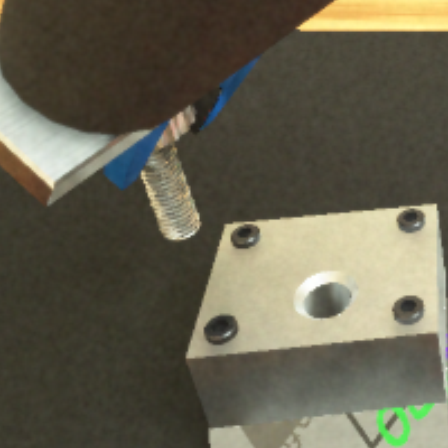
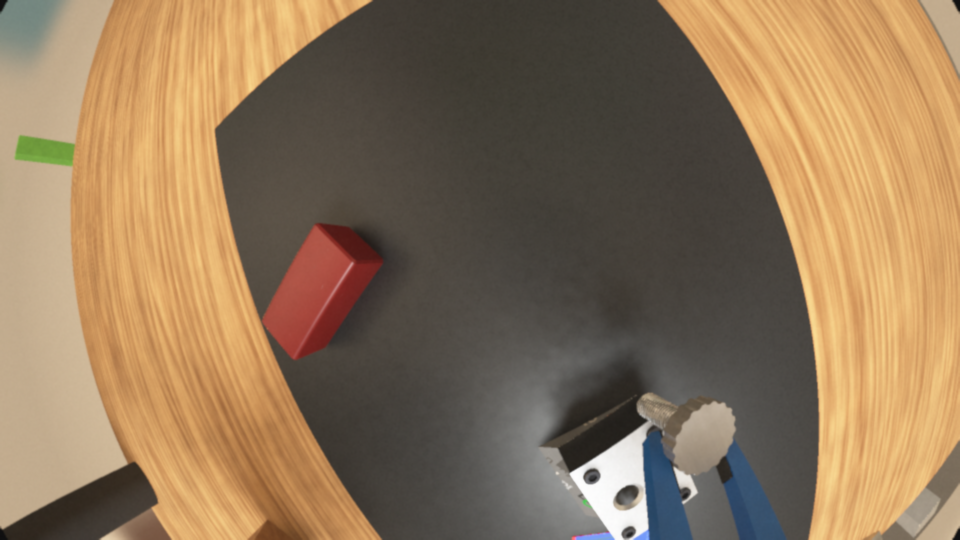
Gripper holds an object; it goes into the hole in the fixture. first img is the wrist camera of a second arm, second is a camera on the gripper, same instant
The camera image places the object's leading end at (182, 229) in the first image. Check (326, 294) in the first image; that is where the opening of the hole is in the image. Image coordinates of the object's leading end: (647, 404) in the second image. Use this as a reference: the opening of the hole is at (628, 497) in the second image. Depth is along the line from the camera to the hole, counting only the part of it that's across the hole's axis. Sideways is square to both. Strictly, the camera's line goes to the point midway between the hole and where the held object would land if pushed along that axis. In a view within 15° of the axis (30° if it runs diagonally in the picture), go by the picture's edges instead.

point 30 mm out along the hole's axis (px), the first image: (300, 176)
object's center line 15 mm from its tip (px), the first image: (162, 174)
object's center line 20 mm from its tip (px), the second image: (679, 423)
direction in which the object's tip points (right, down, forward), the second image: [0.01, 0.09, 1.00]
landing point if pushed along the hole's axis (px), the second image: (643, 401)
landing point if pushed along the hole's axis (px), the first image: (185, 239)
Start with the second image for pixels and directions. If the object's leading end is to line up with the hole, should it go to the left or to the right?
left
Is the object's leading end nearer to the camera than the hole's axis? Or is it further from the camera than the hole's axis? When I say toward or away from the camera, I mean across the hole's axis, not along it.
nearer
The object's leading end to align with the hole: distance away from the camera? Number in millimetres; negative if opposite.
27.4
